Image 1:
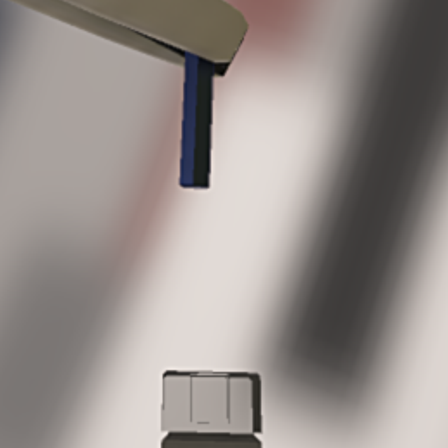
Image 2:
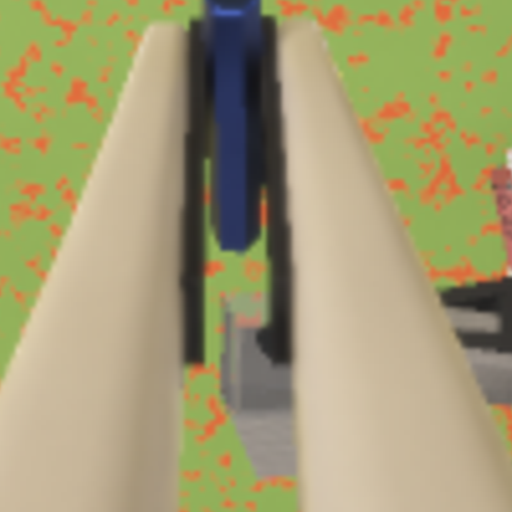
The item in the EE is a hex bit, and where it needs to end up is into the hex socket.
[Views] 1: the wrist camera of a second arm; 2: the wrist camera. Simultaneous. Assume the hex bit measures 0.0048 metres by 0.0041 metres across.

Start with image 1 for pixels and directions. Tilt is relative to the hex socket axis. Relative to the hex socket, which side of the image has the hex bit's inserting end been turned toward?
Left
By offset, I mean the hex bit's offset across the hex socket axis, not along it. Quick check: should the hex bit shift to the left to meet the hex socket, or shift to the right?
It should shift to the right.
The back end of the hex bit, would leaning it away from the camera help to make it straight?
Yes
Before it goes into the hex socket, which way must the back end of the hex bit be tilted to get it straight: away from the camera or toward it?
The back end must be tilted 10° away from the camera.
